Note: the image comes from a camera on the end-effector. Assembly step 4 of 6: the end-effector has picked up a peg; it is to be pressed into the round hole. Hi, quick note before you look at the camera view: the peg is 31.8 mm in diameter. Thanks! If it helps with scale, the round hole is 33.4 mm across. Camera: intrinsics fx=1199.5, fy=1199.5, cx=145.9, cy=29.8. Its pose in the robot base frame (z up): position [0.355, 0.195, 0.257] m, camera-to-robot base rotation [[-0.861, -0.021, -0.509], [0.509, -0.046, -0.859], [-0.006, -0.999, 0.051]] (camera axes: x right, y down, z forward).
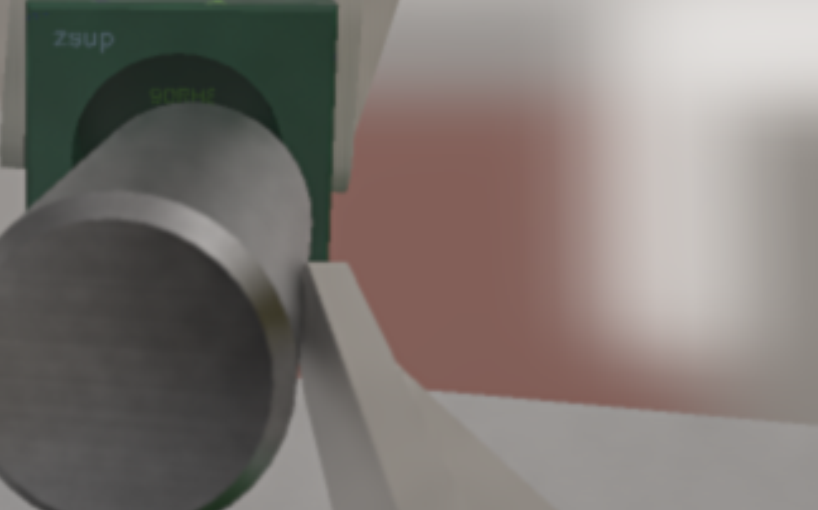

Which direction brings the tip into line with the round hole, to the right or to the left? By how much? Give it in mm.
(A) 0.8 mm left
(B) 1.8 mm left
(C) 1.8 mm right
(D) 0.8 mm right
B
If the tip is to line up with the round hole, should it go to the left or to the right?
Left
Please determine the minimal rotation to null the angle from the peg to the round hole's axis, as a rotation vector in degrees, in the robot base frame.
[-3, 4, 9]
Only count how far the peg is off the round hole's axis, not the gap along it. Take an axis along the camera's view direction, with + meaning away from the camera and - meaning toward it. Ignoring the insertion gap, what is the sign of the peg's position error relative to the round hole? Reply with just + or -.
+
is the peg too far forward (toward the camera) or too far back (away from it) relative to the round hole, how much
too far back, 1.9 mm
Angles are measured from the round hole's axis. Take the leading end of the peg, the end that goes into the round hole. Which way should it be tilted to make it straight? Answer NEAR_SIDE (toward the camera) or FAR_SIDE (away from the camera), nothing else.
NEAR_SIDE
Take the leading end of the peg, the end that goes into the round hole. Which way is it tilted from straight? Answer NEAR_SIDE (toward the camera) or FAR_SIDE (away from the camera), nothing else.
FAR_SIDE
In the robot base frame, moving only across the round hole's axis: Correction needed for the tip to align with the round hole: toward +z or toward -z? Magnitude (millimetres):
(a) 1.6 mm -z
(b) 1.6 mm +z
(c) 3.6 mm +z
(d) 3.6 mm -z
b
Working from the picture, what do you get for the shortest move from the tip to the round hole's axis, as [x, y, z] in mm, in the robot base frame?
[1.8, -0.7, 1.6]
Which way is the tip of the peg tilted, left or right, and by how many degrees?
Right, 8.3 degrees
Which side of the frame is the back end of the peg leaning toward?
Left
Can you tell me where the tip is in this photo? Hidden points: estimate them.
[195, 214]
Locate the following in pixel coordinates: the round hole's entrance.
[177, 157]
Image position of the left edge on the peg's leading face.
[97, 221]
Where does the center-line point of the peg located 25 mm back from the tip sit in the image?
[171, 263]
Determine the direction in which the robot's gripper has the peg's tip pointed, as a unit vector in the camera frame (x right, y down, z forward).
[0.16, -0.08, 0.98]
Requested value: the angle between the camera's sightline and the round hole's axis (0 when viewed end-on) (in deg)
15.4
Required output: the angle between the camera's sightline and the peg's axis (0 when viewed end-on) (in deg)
14.8
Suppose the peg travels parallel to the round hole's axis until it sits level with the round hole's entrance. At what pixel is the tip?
[189, 168]
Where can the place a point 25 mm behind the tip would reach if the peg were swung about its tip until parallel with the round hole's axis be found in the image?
[204, 280]
